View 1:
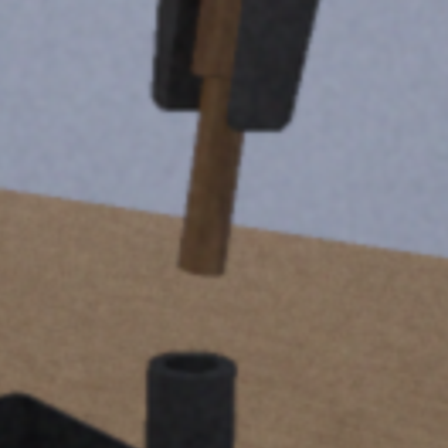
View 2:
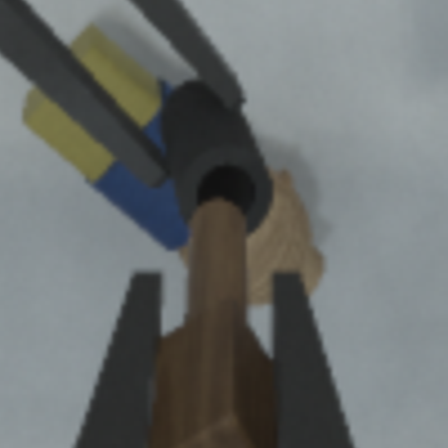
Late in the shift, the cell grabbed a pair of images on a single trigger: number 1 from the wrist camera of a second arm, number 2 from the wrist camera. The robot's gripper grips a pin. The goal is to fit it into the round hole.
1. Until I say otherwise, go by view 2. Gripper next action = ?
Swing the pin's rear end 8 degrees right, pivoting on its leading end. Move the pin 2.6 mm right and 3.3 mm away from the camera. Then guide it straight in.
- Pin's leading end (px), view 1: (200, 268)
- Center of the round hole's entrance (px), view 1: (191, 364)
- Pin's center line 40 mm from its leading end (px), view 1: (236, 25)
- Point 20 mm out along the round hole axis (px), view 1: (195, 240)
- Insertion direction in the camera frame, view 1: [-0.03, 1.00, -0.08]
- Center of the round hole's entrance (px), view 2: (225, 194)
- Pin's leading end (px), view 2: (217, 228)
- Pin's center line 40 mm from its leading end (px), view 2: (215, 396)
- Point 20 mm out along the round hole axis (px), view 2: (246, 255)
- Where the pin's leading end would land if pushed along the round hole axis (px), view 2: (203, 180)
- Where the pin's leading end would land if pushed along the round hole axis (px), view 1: (197, 372)
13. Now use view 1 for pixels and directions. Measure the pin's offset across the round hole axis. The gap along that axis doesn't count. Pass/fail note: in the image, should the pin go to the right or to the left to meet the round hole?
To the left
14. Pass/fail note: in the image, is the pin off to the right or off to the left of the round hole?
Off to the right
